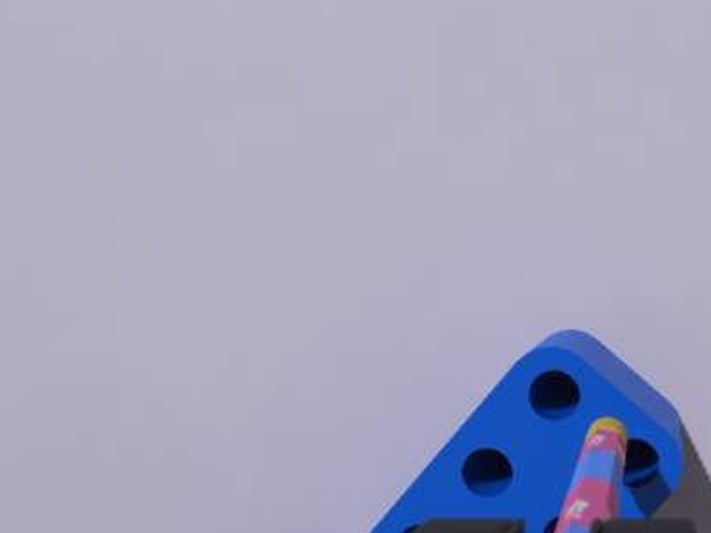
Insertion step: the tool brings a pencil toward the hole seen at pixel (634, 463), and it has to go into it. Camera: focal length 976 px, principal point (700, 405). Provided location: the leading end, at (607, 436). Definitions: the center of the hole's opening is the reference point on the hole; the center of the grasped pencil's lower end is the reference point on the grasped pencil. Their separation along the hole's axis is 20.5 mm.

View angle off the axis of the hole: 14 degrees
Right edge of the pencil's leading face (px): (623, 436)
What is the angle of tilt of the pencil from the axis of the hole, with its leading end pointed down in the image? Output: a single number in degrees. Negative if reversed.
0
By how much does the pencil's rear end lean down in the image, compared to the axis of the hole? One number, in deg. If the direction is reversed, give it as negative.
0
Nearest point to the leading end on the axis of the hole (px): (629, 484)
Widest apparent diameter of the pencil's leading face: 31 px
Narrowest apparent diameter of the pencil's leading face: 30 px
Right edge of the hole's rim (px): (659, 463)
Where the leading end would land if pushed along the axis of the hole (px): (614, 418)
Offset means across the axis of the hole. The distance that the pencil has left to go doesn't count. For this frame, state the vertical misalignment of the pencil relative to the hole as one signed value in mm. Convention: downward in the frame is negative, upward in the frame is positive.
+10.9 mm
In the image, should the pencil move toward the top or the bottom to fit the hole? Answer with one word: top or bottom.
bottom
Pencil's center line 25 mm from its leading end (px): (602, 461)
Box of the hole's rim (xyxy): [609, 438, 659, 487]
